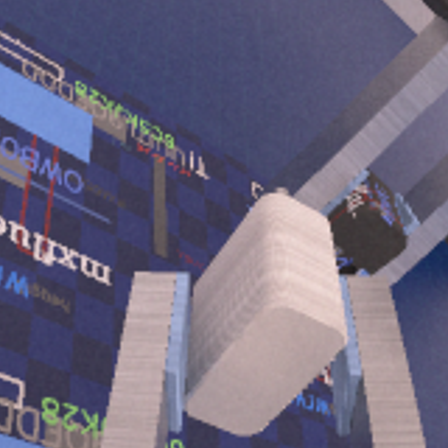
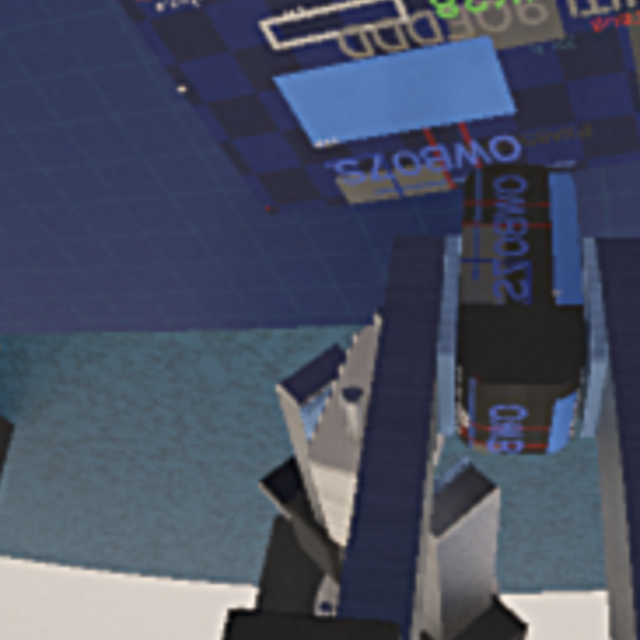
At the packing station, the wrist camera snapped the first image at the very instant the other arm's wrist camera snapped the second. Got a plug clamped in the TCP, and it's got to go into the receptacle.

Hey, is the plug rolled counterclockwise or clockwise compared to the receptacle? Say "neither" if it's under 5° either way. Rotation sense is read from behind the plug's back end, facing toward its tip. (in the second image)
counterclockwise

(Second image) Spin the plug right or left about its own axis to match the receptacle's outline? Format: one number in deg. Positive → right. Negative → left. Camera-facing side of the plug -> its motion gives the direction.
13

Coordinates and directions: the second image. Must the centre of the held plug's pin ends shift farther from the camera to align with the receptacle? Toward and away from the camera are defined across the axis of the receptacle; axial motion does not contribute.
yes

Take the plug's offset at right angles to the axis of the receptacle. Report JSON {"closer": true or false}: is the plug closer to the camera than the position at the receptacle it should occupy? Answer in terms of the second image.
{"closer": true}

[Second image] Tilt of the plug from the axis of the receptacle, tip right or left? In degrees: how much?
0°

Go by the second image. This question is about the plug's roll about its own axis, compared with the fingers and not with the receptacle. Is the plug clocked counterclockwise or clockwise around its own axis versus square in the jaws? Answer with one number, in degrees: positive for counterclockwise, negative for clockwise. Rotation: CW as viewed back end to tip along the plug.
-30

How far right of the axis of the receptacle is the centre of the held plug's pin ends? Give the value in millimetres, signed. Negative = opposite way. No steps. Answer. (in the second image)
-29.7

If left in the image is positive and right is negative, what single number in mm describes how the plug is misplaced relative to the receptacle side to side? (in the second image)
+29.7 mm
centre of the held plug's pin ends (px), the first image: [258, 222]
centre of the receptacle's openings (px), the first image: [320, 292]
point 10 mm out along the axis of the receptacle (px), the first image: [323, 317]
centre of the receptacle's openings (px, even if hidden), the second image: [534, 321]
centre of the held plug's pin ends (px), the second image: [369, 352]
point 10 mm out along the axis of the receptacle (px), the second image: [530, 353]
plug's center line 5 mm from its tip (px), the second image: [371, 367]
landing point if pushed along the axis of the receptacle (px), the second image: [367, 341]
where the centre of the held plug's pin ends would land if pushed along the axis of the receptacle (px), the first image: [258, 215]
